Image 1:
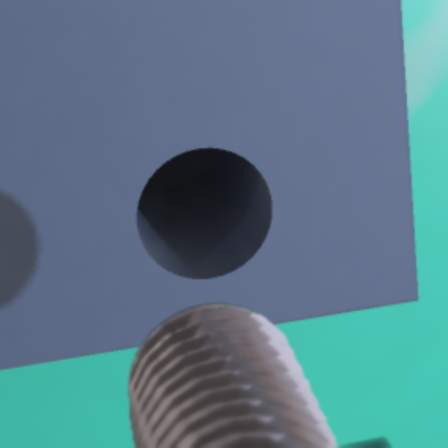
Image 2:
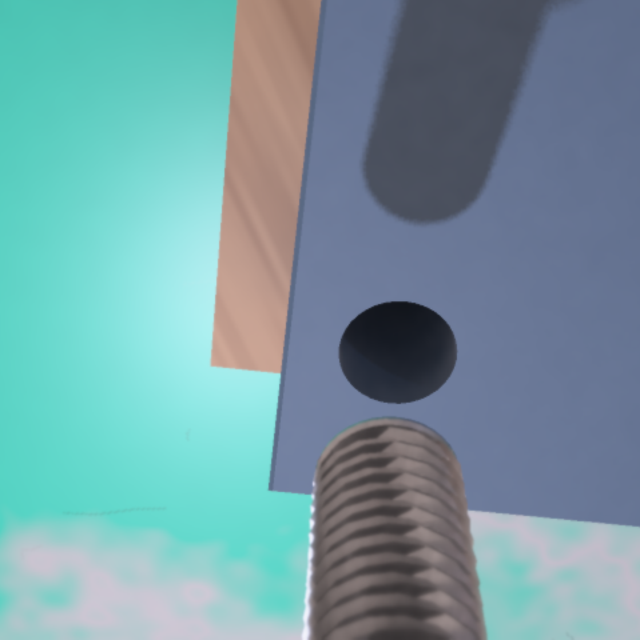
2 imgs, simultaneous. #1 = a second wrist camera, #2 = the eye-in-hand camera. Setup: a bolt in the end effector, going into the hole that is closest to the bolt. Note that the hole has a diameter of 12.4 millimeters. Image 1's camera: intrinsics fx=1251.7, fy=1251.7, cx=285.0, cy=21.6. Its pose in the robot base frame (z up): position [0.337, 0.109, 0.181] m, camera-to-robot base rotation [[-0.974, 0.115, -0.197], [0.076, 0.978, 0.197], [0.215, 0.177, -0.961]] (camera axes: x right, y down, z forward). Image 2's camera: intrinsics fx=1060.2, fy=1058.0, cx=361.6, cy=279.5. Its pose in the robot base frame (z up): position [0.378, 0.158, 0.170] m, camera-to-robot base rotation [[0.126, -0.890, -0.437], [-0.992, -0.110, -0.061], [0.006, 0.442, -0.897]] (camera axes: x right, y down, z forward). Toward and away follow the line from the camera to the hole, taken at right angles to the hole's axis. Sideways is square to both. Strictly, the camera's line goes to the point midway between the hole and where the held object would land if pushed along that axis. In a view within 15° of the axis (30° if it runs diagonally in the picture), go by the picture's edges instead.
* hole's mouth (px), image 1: [205, 214]
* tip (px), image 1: [210, 379]
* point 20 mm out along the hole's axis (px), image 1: [246, 300]
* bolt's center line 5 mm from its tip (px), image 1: [221, 413]
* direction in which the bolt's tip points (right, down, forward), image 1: [-0.20, -0.18, 0.96]
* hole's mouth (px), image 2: [397, 353]
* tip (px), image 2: [387, 475]
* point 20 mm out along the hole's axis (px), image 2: [406, 469]
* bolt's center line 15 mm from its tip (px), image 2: [393, 608]
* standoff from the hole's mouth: 26.6 mm
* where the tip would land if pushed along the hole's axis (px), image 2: [380, 317]
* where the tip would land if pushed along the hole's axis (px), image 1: [164, 245]

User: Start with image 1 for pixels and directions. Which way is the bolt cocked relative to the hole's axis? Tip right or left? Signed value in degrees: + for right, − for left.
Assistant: 0.7

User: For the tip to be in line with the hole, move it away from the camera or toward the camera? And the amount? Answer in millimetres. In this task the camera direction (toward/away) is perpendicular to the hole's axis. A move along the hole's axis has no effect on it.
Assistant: toward, 1.2 mm

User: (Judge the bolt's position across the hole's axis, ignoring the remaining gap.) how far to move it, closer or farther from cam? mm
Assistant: closer, 1.2 mm
